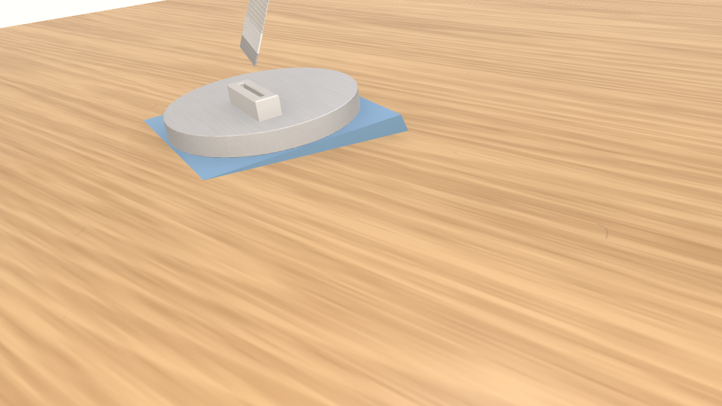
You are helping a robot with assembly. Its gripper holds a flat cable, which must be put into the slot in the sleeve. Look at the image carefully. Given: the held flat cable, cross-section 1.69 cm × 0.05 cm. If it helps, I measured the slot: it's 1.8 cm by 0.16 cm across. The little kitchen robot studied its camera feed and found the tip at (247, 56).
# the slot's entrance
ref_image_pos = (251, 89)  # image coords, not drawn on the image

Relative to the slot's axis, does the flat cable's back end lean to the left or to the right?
right
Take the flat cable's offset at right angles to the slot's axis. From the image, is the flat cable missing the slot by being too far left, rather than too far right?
No
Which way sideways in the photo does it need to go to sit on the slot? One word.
left
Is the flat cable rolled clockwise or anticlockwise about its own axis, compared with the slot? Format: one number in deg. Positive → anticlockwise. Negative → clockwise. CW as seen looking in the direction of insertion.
-7
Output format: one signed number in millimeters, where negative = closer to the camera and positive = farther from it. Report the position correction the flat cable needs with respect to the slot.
2.1
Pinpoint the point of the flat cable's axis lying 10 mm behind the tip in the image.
(253, 24)
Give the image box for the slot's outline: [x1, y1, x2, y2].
[238, 82, 265, 96]
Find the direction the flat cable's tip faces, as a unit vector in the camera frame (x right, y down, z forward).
[-0.26, 0.86, 0.45]
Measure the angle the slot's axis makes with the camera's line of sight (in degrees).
73
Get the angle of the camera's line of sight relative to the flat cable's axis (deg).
73
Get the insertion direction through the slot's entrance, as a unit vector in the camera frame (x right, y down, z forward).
[0.12, 0.88, 0.47]
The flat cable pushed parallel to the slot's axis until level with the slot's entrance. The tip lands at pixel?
(254, 90)
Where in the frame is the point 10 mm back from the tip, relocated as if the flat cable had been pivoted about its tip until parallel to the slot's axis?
(240, 23)
